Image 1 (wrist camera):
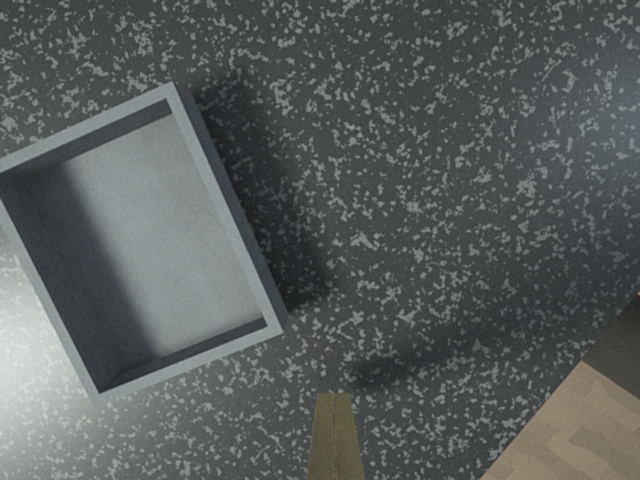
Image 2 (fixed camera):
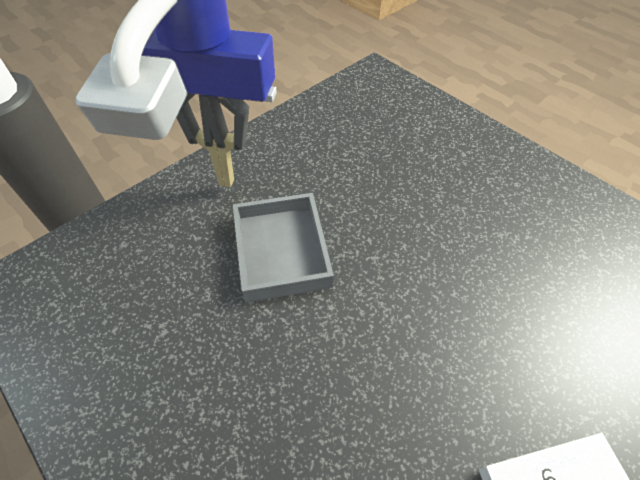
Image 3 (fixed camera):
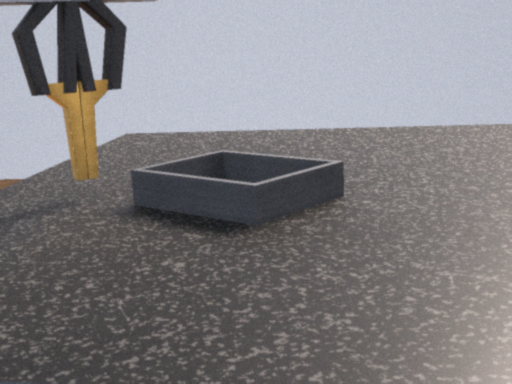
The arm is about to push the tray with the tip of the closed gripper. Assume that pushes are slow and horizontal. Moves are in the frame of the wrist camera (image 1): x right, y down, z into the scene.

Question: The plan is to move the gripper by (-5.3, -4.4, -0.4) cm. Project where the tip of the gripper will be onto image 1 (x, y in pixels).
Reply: (187, 288)

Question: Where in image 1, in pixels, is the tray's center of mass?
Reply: (148, 247)

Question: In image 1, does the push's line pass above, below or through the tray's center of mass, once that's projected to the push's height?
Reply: Through it

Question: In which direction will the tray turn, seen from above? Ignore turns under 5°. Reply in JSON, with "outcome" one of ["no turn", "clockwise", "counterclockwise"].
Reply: {"outcome": "no turn"}
